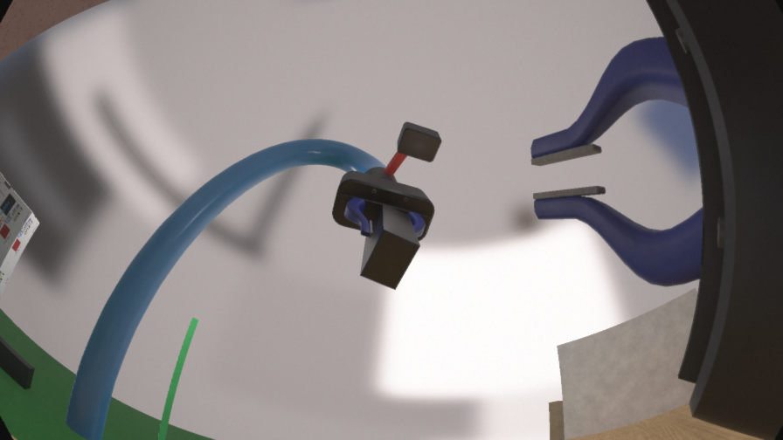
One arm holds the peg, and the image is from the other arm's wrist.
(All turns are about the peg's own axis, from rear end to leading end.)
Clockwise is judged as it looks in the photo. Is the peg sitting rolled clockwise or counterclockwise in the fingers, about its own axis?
Clockwise
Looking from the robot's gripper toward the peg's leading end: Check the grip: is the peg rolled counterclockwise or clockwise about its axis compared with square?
Counterclockwise
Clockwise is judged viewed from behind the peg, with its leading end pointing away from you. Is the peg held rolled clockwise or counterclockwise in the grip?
Counterclockwise
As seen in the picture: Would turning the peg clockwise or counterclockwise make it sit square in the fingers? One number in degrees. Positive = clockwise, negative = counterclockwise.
-9.7
